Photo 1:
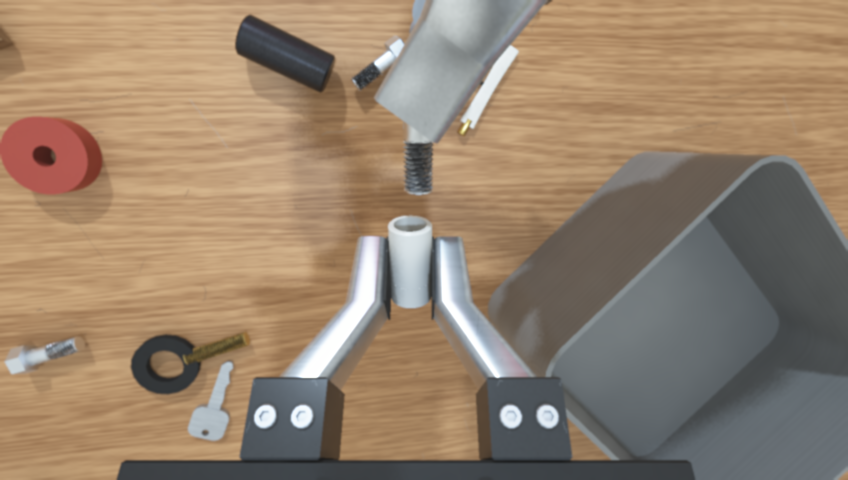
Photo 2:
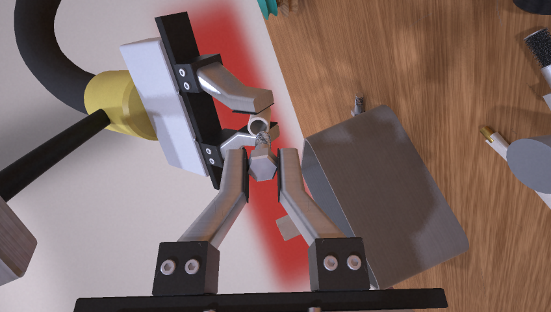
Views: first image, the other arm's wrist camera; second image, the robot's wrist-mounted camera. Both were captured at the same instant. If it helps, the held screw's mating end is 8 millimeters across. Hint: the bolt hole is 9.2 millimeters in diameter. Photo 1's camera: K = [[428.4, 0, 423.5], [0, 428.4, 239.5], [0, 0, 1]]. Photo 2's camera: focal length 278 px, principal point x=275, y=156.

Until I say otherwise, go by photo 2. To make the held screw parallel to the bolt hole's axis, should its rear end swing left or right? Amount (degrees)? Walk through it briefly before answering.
Tip at x=263, y=137
30 mm back along its center line: x=262, y=168
If it were straight, that would be at x=258, y=169
The difference has a component of 3.5 px right
At about 2.35 px/mm, that's 3.5 / 2.35 = 1.5 mm
Its rear end leans asin(1.5 / 30) = 3° that way, so its tip points left
=> Left, 3°
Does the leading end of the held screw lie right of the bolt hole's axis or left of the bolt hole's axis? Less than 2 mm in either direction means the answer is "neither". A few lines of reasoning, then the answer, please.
Tip at x=263, y=137, bolt hole at x=258, y=127
Gap along the axis ≈ 8.8 mm
Pushed straight in, it lands at x=264, y=130
Its miss has a component of 6.3 px right
Scale that way ≈ 1.84 px/mm
Offset = 6.3 / 1.84 = 3.4 mm
=> Right
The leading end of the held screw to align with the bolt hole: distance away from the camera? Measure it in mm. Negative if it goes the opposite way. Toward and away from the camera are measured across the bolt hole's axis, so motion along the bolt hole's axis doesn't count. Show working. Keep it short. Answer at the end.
Photo 2: tip at x=263, y=137, bolt hole at x=258, y=127
Photo 1: tip at x=418, y=190, bolt hole at x=410, y=224
Let g be the gap along the axis, d the offset away from photo 2's camera, and s the offset to the right in photo 2
s ≈ 3.4 mm
In photo 2 it looks 4.7 mm out along the axis: 0.42 g + 0.91 d - 0.02 s = 4.7
In photo 1 it looks 9.1 mm out along the axis: 0.9 g - 0.17 d + 0.4 s = 9.1
Solving: g = 8.8 mm, d = 1.2 mm
=> -1.2
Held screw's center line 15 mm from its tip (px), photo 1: x=418, y=134
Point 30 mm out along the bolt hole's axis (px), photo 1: x=408, y=112
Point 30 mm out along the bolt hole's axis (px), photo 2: x=253, y=155
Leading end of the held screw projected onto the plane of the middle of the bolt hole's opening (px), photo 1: x=418, y=219
